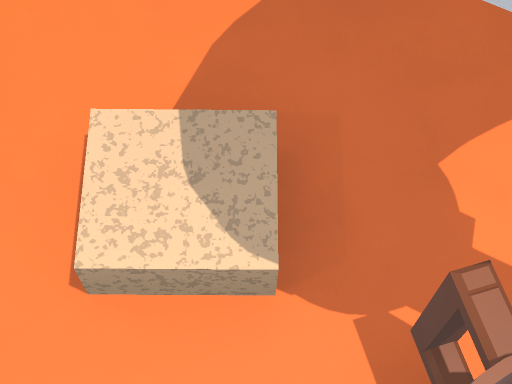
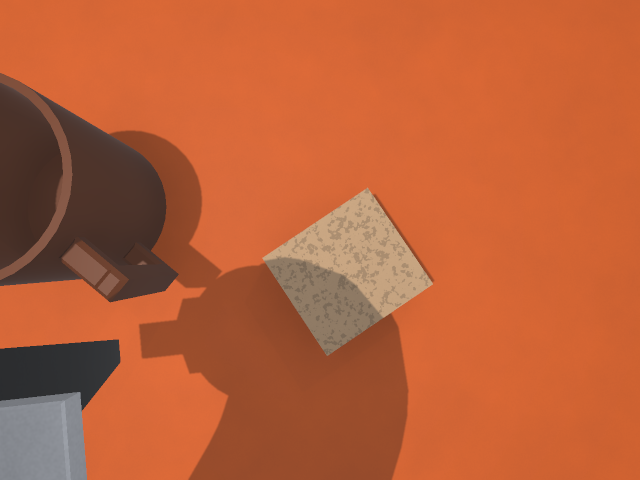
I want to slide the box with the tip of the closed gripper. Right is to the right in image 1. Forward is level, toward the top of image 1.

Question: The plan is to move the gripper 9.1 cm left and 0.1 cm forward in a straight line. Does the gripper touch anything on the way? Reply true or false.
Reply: false
